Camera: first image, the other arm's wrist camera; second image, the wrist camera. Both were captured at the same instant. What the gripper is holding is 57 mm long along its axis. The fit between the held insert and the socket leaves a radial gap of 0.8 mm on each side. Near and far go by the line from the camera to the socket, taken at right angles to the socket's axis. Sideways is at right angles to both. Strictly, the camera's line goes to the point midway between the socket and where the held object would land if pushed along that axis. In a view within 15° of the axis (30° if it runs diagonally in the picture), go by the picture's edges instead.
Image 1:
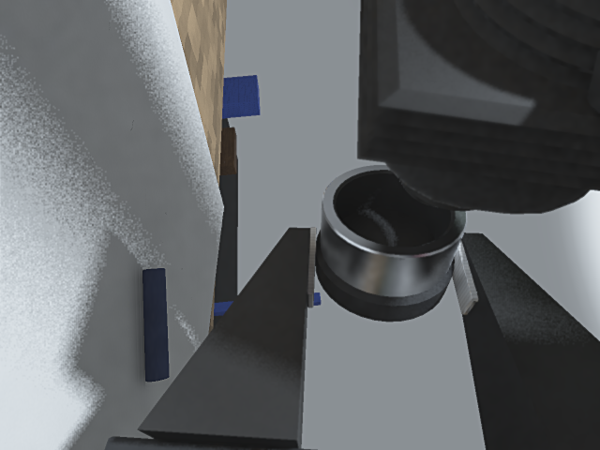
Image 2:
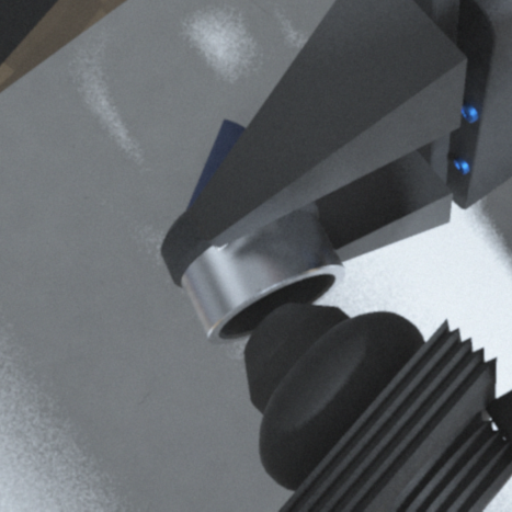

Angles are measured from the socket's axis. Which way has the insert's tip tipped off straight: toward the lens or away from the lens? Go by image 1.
Away from the lens, by 17°.
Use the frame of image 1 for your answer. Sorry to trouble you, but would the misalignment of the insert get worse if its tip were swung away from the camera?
Yes
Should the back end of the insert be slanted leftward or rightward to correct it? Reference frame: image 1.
It should be slanted leftward.
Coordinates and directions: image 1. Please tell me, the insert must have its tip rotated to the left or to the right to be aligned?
To the right.
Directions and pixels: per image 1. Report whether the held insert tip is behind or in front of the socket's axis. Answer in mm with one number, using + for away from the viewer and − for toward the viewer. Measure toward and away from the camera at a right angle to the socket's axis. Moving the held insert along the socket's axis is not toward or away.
6
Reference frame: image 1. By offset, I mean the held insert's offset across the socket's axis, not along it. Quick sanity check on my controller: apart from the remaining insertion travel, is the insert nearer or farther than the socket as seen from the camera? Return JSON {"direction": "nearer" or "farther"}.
{"direction": "farther"}
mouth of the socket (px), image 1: (392, 203)
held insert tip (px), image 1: (431, 178)
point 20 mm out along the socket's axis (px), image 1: (406, 137)
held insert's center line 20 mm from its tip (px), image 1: (471, 126)
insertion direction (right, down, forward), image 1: [0.02, 0.73, 0.68]
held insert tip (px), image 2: (271, 332)
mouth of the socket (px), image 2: (278, 307)
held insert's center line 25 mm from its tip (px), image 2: (350, 406)
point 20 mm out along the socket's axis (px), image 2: (315, 380)
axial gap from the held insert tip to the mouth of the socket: 7 mm
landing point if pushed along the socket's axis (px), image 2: (258, 307)
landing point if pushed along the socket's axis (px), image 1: (425, 197)
